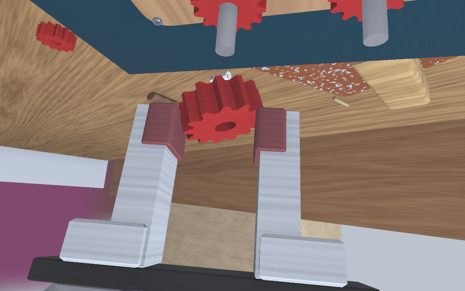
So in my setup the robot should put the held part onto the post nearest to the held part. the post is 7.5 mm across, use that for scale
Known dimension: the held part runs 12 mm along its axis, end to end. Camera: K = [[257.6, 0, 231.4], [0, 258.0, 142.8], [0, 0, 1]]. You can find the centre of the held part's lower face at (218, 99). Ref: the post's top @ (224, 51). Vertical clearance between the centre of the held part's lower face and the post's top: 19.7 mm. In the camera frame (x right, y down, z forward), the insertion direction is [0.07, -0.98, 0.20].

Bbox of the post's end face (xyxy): [215, 45, 234, 56]
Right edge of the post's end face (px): (234, 52)
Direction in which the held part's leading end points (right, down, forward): [-0.23, -0.92, 0.33]
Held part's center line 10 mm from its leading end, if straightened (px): (216, 124)
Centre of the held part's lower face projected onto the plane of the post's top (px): (222, 51)
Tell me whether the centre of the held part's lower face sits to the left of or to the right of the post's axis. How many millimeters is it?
Left, 0.8 mm
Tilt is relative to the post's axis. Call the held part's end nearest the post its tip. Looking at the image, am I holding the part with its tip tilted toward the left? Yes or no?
Yes
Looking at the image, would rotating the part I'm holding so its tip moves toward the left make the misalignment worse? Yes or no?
Yes
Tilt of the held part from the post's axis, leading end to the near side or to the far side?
Far side
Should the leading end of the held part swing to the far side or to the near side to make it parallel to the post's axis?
Near side
